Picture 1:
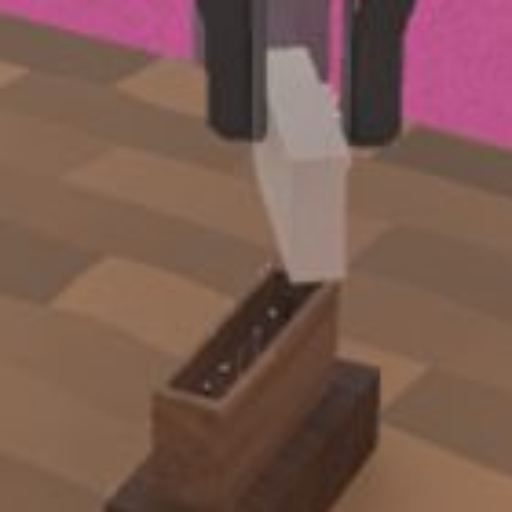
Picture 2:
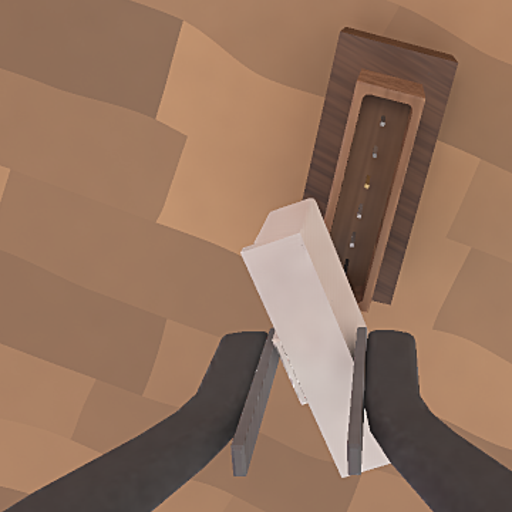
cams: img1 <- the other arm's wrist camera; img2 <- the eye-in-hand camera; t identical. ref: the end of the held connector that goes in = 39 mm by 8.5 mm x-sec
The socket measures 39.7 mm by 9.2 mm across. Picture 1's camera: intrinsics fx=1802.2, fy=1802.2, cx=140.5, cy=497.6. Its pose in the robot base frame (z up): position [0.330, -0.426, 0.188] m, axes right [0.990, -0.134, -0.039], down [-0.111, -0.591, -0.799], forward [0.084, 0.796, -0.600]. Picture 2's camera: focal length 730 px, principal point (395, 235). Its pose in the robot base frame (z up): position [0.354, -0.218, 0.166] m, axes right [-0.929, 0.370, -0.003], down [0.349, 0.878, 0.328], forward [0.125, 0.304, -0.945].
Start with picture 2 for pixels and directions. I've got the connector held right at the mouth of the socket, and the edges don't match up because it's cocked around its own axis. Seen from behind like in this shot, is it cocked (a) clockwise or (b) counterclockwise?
b
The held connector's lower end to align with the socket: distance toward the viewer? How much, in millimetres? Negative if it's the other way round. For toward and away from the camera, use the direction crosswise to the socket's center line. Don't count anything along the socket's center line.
15.6
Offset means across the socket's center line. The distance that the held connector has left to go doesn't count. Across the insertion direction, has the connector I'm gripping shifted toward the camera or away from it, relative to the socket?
It has shifted away from the camera.
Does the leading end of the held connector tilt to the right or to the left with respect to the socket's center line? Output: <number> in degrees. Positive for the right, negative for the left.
-1
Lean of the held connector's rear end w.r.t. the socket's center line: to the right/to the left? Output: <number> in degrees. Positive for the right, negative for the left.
1
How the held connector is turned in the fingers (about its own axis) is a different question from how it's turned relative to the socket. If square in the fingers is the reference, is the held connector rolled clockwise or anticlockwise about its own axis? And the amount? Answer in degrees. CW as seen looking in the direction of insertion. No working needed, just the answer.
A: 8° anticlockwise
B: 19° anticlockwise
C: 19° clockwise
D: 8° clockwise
B
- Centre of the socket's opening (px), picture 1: (249, 331)
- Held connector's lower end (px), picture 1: (298, 222)
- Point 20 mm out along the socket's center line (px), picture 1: (248, 219)
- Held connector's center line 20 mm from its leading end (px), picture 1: (298, 106)
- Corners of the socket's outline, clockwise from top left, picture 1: (275, 268), (326, 280), (219, 401), (165, 387)
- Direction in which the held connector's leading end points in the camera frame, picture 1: [0.05, 0.80, 0.59]
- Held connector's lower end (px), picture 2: (332, 304)
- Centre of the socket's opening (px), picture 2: (362, 203)
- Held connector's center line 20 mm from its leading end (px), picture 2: (322, 359)
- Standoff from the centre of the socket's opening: 12.0 mm
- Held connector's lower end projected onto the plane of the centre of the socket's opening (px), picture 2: (337, 278)
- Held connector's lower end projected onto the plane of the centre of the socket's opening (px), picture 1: (297, 287)
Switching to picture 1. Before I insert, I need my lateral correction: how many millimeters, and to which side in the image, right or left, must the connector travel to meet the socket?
7.7 mm, left
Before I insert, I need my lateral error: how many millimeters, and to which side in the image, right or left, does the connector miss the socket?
7.7 mm, right
